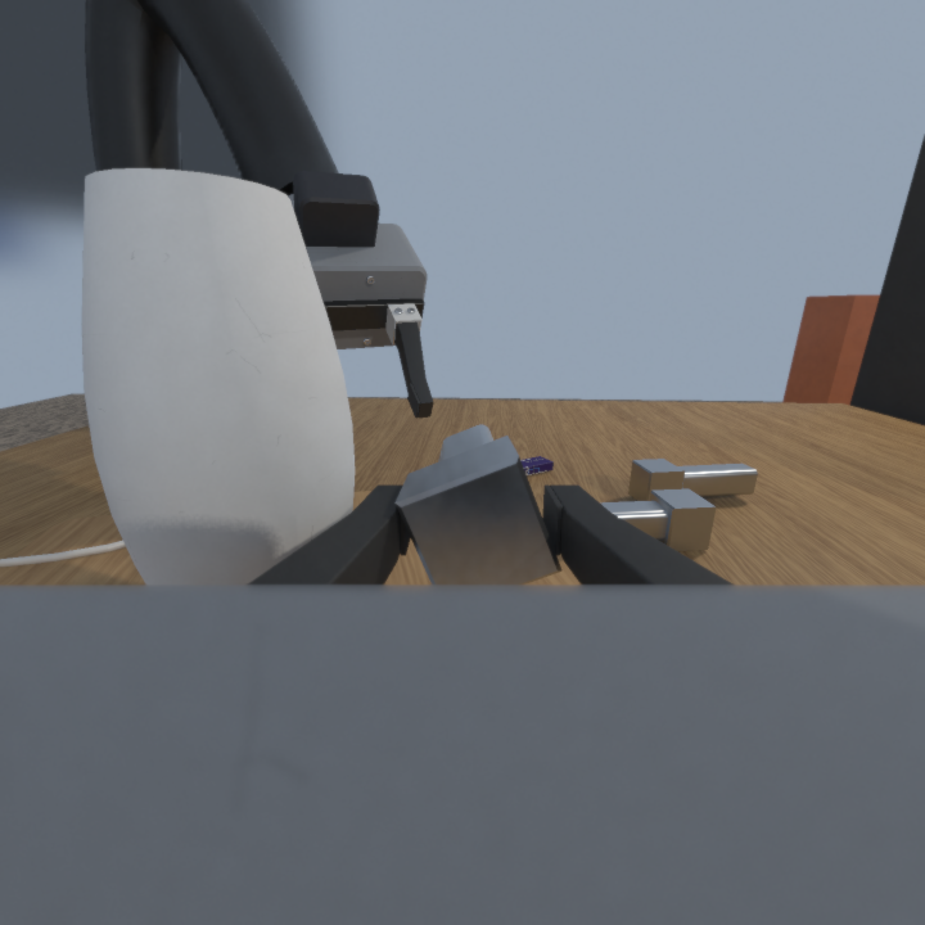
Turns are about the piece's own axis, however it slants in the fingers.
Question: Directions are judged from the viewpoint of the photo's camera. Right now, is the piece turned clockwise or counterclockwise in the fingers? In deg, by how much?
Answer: Counterclockwise, 22°
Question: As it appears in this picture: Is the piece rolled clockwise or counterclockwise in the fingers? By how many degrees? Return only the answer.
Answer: Counterclockwise, 22°
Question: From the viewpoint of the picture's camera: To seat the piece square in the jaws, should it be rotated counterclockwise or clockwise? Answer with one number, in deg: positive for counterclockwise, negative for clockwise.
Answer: -22
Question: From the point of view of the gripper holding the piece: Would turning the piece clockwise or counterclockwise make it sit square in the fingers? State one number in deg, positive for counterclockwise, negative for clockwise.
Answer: -22
